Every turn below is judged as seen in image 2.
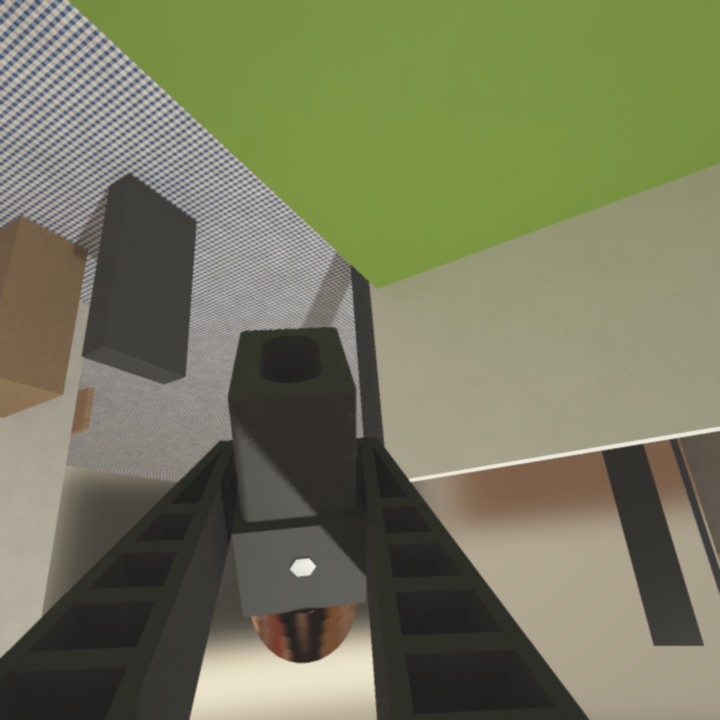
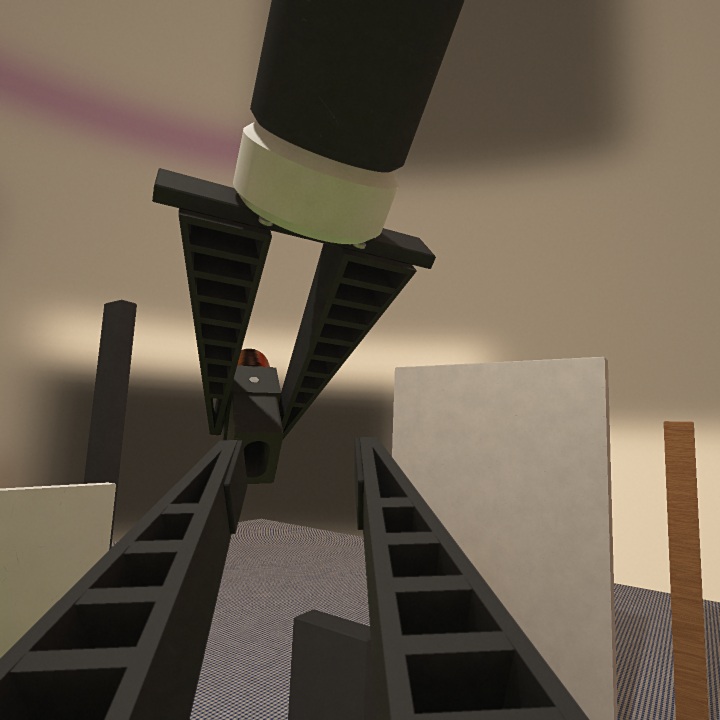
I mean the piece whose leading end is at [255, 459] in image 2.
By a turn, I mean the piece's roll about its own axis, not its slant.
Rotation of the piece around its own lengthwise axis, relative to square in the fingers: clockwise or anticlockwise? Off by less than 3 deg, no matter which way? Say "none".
anticlockwise
